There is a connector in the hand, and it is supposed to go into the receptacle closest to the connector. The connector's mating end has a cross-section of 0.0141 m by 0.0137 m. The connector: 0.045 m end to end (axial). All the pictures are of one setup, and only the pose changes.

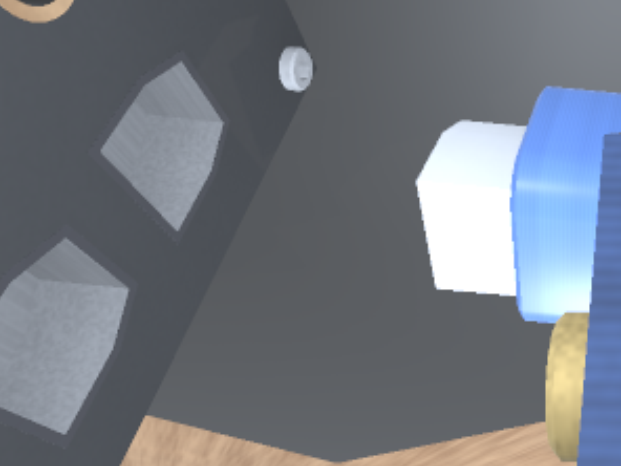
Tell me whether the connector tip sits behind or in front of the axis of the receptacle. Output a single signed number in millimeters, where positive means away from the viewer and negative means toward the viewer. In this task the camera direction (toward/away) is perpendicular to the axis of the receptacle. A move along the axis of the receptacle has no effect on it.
-4

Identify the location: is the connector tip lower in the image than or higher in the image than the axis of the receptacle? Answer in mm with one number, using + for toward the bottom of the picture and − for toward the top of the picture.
+2

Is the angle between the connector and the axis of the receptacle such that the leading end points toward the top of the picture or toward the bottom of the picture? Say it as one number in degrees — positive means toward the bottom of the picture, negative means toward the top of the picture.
+1

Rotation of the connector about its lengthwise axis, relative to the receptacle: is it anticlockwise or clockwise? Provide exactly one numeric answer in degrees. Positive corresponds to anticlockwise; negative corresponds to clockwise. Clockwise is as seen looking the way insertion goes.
-17

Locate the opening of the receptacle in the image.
(174, 141)

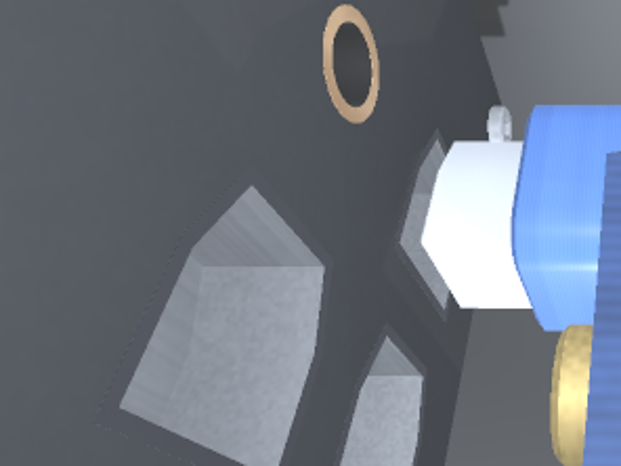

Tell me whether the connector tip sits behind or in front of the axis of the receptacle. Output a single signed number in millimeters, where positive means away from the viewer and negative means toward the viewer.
0

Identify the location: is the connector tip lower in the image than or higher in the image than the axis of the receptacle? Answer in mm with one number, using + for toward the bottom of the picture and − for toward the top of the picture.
0

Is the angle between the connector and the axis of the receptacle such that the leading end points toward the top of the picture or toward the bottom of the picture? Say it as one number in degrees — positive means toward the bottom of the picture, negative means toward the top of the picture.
0

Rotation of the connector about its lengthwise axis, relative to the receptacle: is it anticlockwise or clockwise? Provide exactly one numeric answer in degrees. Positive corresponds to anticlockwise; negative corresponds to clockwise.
0

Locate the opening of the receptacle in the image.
(437, 220)

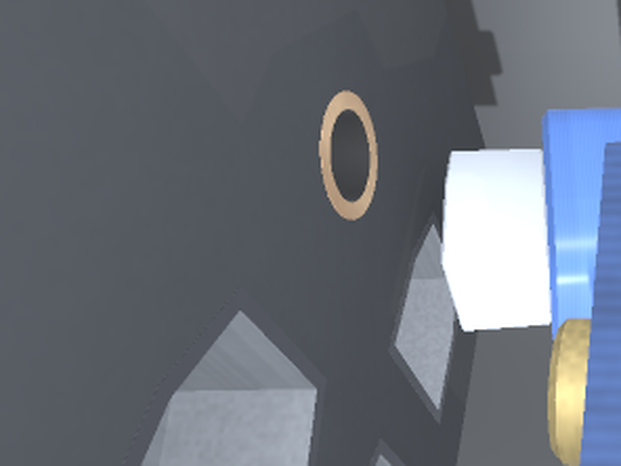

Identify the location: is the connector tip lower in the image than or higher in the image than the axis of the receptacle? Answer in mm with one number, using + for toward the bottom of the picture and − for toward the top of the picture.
-7

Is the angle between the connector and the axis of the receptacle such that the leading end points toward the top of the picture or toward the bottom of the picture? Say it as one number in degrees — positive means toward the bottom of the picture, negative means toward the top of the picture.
+3

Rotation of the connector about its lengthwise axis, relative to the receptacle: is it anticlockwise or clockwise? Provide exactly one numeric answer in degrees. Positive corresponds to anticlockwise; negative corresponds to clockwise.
+4

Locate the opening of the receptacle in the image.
(432, 312)

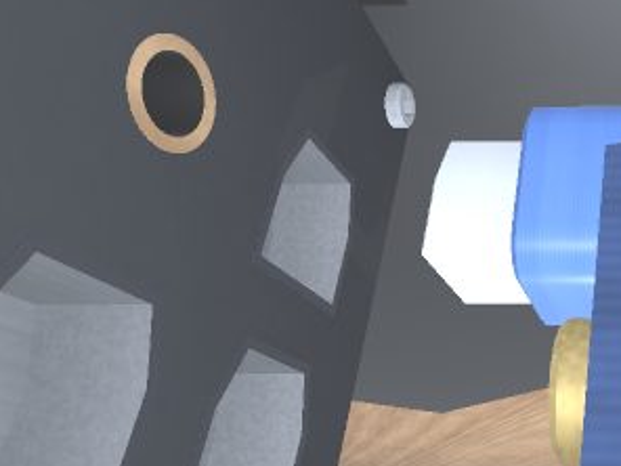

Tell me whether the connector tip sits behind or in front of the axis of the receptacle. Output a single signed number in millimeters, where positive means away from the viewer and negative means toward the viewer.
0

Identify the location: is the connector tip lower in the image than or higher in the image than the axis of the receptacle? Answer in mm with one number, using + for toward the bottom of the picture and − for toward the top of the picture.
0

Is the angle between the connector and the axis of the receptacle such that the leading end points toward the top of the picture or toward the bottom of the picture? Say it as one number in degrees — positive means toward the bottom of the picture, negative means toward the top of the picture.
0

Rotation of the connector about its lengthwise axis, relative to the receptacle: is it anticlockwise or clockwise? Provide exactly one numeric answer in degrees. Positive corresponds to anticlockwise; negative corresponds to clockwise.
0

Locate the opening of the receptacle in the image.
(315, 219)

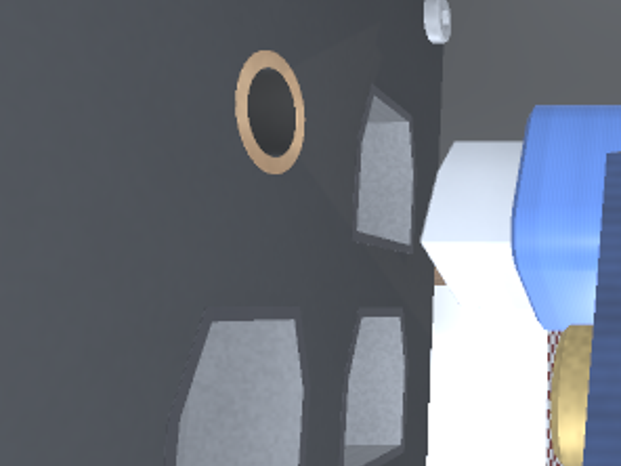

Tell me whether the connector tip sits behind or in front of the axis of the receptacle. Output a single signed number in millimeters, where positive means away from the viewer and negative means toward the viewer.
-1

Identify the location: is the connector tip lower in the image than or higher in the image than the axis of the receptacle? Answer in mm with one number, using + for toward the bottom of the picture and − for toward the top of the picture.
+5

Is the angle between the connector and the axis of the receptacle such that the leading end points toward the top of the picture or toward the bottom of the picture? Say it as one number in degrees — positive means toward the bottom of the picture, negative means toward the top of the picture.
0

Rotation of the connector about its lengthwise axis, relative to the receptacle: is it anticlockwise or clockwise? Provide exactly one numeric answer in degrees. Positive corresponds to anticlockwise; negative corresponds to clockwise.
-25

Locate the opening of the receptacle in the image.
(389, 173)
